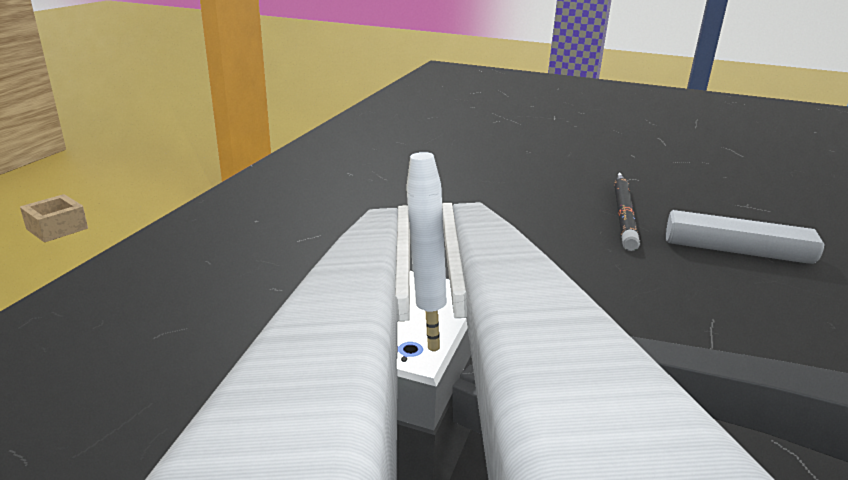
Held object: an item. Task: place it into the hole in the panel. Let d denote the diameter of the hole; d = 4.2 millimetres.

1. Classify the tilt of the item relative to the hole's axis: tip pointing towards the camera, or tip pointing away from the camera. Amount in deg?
2 deg towards

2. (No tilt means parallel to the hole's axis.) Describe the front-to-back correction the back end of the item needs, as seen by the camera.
Leaning toward the camera

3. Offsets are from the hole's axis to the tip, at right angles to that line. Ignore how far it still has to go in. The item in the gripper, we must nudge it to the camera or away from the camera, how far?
Away from the camera, 6.9 mm.

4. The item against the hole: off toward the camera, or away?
toward the camera

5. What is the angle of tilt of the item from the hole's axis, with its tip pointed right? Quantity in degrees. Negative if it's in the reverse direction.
5

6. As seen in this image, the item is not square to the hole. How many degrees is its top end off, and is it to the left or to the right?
5 degrees, to the left
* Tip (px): (434, 349)
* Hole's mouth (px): (410, 349)
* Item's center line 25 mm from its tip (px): (428, 263)
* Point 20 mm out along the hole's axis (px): (412, 286)
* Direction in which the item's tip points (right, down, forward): [0.06, 0.90, 0.43]
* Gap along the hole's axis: 5.5 mm
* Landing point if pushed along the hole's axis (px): (433, 366)
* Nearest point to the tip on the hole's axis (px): (411, 332)
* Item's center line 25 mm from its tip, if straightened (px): (438, 265)
